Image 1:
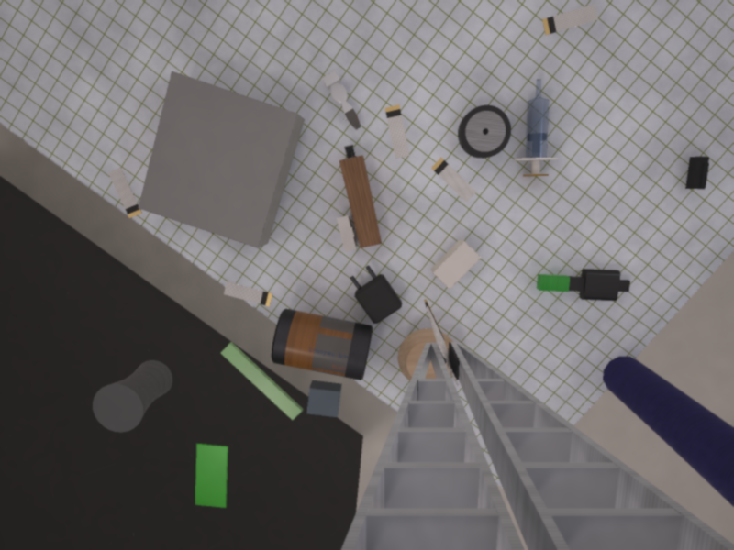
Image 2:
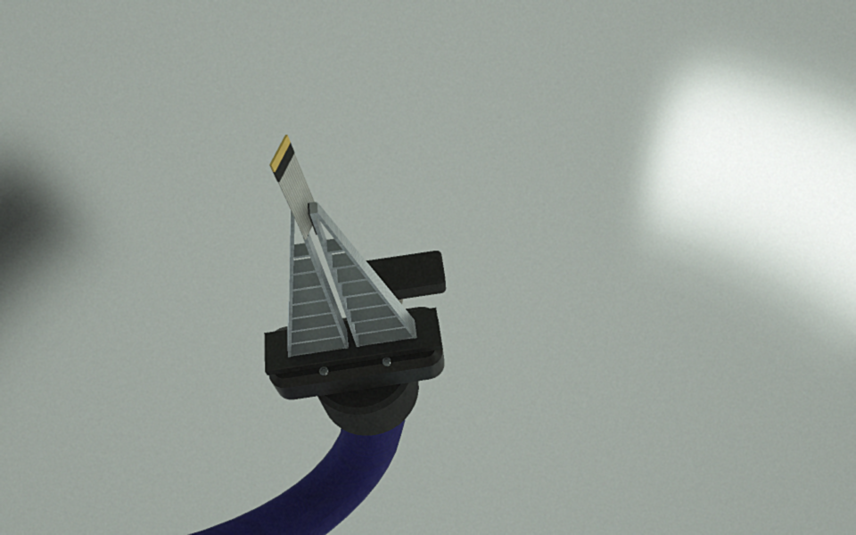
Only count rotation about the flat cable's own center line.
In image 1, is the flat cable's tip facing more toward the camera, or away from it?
away
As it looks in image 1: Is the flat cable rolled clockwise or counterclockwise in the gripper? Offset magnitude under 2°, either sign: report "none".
counterclockwise
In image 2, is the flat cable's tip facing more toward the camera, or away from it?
toward
